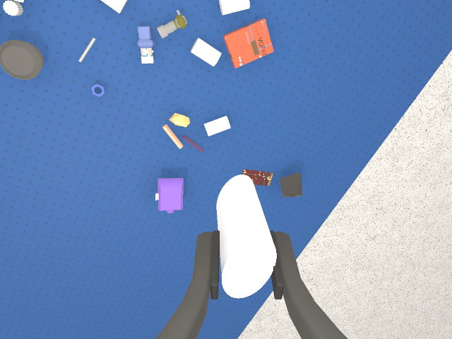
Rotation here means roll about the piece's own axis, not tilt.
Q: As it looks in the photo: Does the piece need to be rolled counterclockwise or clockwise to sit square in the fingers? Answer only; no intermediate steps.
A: counterclockwise
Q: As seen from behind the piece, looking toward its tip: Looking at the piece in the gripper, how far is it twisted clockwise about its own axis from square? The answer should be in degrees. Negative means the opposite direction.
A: 20.4
